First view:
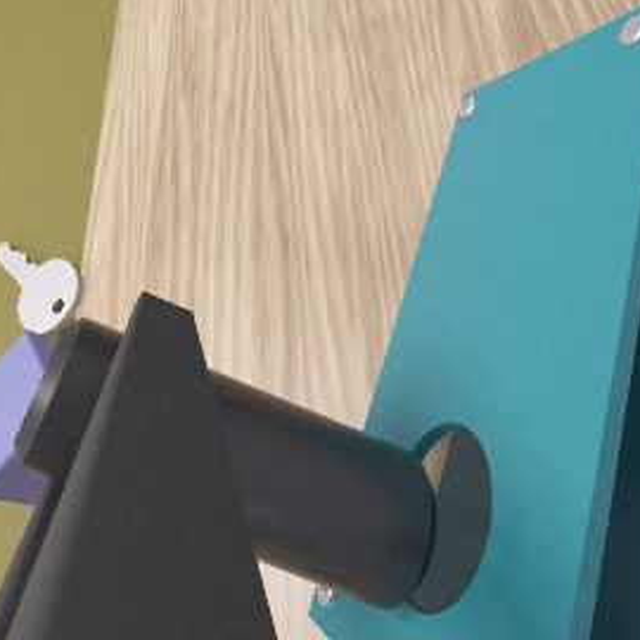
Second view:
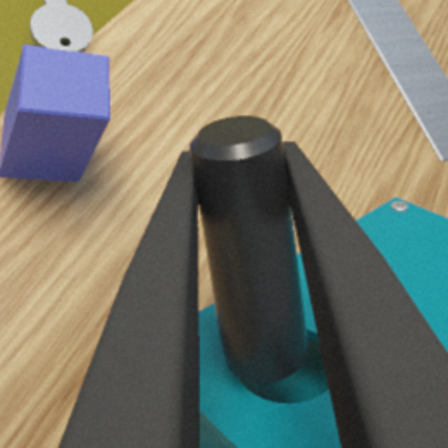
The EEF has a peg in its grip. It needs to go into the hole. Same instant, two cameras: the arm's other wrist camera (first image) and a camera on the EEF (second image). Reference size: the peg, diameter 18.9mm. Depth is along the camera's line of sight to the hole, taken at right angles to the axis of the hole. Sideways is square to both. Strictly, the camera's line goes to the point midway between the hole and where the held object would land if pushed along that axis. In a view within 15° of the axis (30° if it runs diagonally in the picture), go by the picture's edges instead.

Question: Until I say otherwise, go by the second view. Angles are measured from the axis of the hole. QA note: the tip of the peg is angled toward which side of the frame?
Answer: Right

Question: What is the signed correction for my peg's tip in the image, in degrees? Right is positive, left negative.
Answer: -4°

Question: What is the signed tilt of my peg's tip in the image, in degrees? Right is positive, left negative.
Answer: 4°

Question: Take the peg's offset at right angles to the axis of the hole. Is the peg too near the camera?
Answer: Yes

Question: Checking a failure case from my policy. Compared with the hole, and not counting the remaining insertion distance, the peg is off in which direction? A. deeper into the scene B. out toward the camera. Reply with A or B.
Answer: B

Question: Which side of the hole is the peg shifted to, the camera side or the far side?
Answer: The camera side, 1 mm.

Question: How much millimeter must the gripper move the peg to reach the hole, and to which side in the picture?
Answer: 4 mm to the right

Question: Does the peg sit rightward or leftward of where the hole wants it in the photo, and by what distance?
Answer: Leftward, 4 mm

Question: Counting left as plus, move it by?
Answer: -4 mm
